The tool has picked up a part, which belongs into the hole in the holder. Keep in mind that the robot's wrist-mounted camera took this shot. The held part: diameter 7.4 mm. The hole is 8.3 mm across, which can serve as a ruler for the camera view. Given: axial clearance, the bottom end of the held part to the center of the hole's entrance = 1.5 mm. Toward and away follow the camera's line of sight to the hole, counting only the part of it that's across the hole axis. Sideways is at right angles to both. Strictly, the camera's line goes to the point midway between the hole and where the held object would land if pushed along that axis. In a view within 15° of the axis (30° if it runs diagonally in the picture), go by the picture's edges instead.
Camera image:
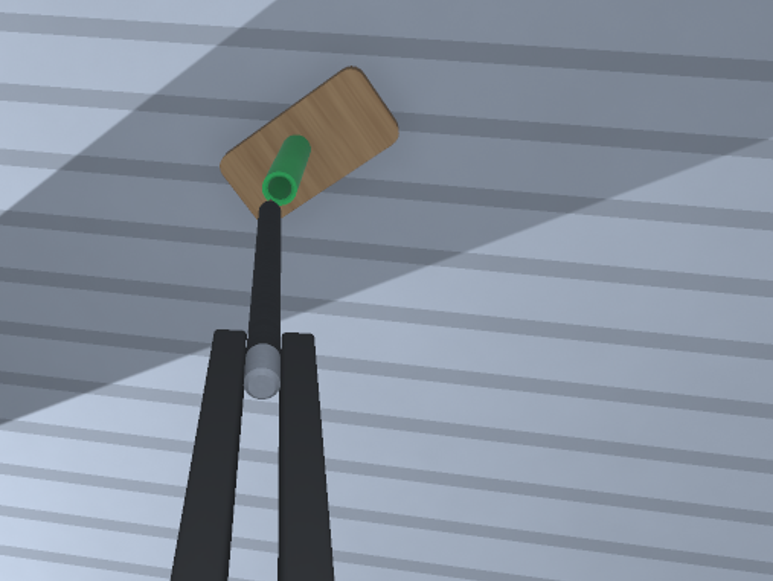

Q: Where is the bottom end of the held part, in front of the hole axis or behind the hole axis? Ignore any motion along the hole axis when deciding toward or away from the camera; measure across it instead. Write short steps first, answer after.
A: Leading end at (270, 200), hole at (279, 188)
Gap along the axis ≈ 1.5 mm
Pushed straight in, it lands at (271, 198)
Its miss has a component of 12.6 px away from the viewer
Scale that way ≈ 2.73 px/mm
Offset = 12.6 / 2.73 = 4.6 mm
Answer: Behind

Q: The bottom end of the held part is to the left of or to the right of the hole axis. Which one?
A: Left

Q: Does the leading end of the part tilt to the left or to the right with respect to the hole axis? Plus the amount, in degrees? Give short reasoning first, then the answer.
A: Leading end at (270, 200)
50 mm back along its center line: (267, 257)
If it were straight, that would be at (245, 255)
The difference has a component of 20.9 px to the right
At about 3.55 px/mm, that's 20.9 / 3.55 = 5.9 mm
Its back end leans asin(5.9 / 50) = 7° that way, so its leading end points to the left
Answer: 7° left

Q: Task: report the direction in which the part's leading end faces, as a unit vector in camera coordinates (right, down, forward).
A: [0.00, -0.38, 0.93]
